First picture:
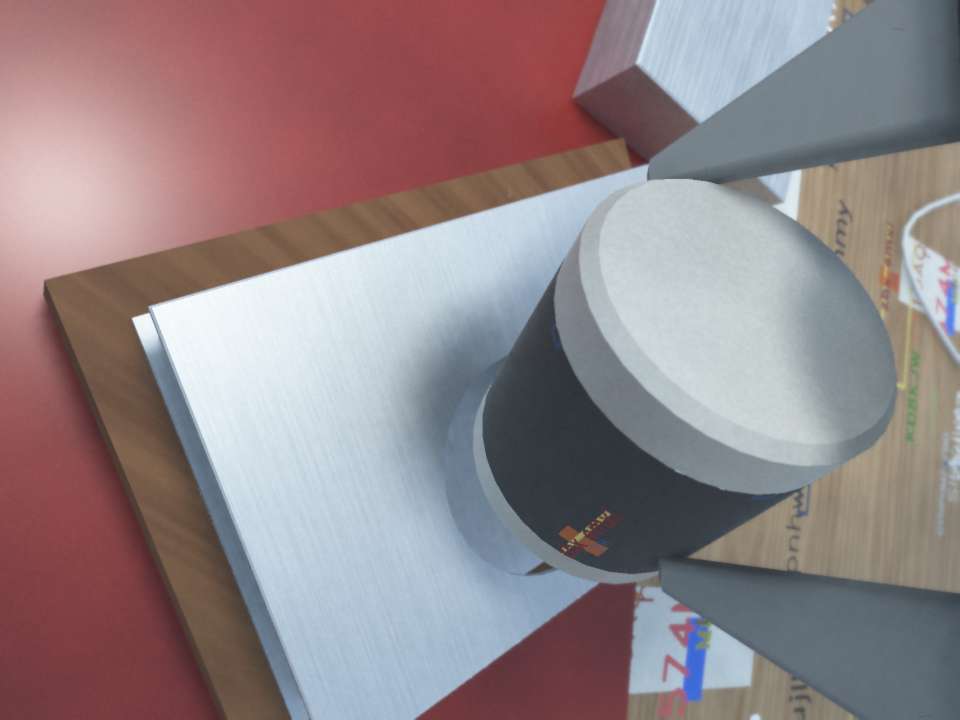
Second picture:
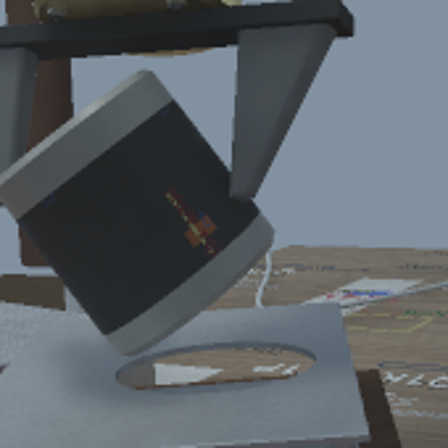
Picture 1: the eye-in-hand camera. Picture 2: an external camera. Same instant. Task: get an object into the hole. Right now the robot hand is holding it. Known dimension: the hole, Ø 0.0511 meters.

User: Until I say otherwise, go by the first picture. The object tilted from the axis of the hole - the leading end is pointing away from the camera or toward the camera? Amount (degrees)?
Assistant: Away, 19°
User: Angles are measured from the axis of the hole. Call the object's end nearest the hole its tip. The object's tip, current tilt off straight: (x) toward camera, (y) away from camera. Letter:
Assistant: y
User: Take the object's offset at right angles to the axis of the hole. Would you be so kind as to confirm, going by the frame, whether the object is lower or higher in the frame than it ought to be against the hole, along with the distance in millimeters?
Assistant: Higher, 1 mm
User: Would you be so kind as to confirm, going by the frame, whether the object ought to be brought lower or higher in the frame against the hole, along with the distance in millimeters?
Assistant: Lower, 1 mm
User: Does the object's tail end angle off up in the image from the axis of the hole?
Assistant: Yes
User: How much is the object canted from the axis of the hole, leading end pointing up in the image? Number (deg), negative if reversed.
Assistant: -28
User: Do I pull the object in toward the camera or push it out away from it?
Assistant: Push it out away from the camera, 2 mm.
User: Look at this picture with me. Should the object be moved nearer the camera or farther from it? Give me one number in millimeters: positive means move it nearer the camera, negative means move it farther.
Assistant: -2 mm
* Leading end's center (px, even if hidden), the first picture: [588, 462]
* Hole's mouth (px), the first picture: [541, 460]
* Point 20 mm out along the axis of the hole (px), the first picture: [602, 469]
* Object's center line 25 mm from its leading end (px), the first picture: [647, 401]
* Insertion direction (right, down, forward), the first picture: [-0.55, 0.03, 0.84]
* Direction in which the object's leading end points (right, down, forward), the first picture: [-0.29, 0.54, 0.79]
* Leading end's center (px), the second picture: [201, 296]
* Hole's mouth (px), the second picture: [215, 365]
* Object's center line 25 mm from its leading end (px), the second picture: [141, 218]
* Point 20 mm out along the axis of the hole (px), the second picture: [209, 286]
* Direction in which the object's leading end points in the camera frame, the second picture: [0.61, 0.79, -0.01]
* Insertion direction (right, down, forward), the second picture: [0.08, 1.00, -0.01]
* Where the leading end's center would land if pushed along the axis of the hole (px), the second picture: [206, 367]
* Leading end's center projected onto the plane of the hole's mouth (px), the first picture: [533, 454]
